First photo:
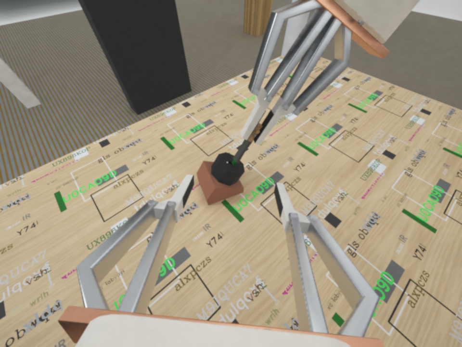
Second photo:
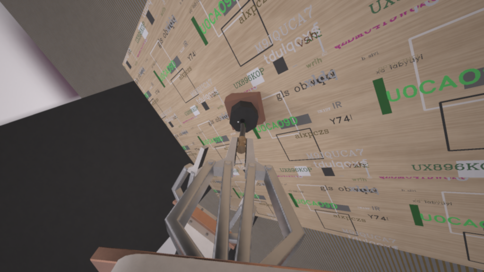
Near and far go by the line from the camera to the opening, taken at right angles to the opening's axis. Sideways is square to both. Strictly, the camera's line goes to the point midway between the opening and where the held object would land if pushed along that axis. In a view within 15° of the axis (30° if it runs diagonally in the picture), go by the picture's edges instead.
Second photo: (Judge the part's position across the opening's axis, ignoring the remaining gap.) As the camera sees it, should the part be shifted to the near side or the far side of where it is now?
the near side

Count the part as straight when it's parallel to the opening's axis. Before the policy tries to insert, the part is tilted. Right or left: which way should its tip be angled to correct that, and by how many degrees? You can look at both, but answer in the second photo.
Left, 2 degrees

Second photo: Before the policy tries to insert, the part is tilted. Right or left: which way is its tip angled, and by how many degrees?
Right, 2 degrees

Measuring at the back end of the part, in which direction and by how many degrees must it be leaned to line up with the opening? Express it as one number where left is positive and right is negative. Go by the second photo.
-2°
